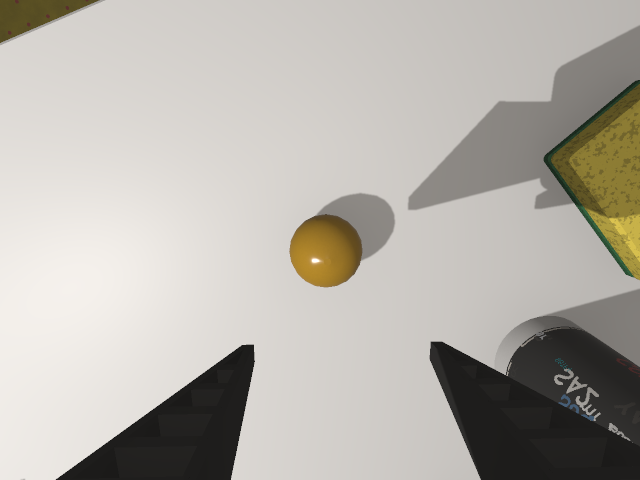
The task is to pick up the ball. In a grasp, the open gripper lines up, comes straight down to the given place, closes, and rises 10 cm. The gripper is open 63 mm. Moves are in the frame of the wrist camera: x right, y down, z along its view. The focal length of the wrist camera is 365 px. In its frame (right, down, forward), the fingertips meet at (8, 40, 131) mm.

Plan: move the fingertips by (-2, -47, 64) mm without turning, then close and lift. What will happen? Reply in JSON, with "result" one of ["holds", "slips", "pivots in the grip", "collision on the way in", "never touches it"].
{"result": "slips"}

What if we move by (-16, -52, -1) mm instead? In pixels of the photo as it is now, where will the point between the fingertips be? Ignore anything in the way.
(296, 206)

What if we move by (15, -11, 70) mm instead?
(362, 292)

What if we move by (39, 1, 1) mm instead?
(451, 353)

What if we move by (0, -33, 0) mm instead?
(341, 259)

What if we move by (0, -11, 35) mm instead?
(337, 303)

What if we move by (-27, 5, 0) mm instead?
(268, 364)

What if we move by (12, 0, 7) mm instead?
(374, 346)
